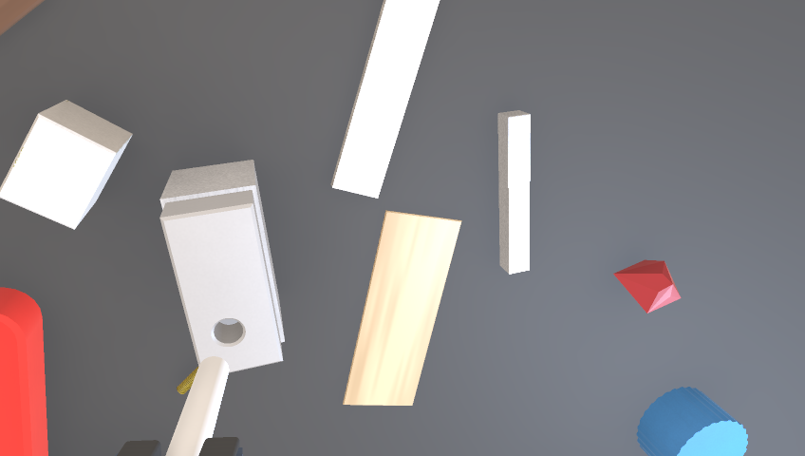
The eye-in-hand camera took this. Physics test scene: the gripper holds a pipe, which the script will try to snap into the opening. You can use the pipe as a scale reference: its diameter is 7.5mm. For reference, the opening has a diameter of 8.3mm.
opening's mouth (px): [228, 332]
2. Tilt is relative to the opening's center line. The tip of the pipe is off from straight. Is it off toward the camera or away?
away
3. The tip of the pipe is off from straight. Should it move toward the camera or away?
toward
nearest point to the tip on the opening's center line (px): [226, 375]
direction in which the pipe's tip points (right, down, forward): [-0.18, -0.23, 0.96]
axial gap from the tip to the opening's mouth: 21.2 mm
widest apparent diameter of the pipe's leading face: 31 px
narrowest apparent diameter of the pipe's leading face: 27 px
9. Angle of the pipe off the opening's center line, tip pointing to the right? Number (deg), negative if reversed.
6.1
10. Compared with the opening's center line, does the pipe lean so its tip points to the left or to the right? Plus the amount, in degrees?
right, 6.1°
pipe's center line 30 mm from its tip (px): [191, 439]
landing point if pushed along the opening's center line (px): [216, 327]
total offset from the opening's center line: 3.7 mm
